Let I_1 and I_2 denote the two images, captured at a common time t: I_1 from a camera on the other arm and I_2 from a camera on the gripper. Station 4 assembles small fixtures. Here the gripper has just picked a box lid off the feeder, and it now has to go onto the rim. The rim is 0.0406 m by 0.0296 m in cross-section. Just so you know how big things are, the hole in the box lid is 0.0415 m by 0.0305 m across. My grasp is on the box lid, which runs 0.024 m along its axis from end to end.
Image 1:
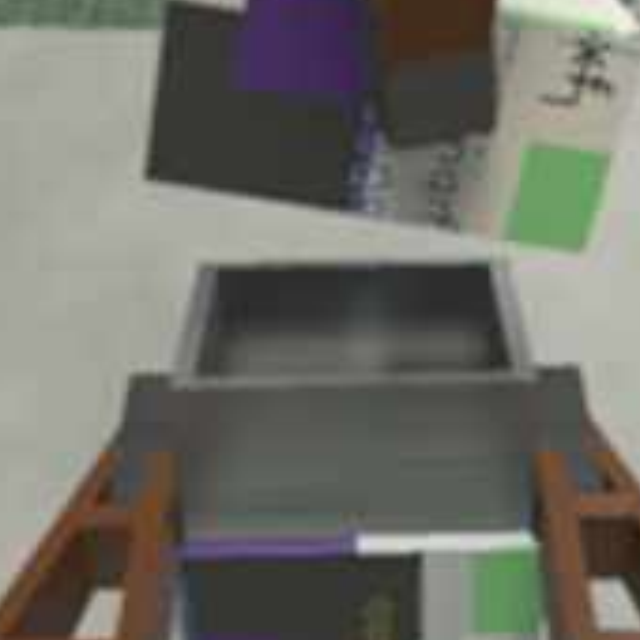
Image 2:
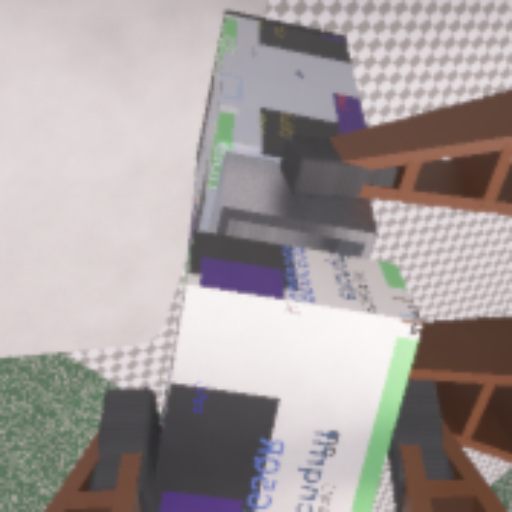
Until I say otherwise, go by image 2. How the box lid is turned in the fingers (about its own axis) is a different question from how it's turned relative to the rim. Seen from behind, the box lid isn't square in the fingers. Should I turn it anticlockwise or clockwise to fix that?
anticlockwise
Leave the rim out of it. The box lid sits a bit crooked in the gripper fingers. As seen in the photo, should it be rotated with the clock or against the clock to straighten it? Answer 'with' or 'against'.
against
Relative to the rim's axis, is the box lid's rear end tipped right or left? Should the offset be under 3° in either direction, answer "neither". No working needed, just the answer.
neither
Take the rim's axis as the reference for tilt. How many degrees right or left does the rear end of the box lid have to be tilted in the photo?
2° left.
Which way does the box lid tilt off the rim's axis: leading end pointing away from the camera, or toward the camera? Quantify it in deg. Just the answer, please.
12° away
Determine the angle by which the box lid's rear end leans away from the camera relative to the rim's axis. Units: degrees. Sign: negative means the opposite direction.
-12
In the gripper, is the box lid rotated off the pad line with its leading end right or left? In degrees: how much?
2° left
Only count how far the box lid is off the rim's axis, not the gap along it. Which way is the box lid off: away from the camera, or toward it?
toward
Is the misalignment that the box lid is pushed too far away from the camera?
No
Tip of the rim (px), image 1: (353, 315)
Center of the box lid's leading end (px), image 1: (362, 155)
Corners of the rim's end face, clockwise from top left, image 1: (199, 261), (507, 255), (537, 379), (168, 387)
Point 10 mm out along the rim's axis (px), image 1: (351, 241)
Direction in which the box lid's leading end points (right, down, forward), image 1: [-0.19, 0.89, 0.42]
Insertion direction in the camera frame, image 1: [0.02, 0.89, 0.45]
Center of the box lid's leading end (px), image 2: (270, 366)
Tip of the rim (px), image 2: (277, 307)
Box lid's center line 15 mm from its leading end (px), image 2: (274, 410)
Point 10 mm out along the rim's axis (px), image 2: (278, 339)
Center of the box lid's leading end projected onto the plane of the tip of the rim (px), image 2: (268, 299)
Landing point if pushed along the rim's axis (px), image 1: (366, 306)
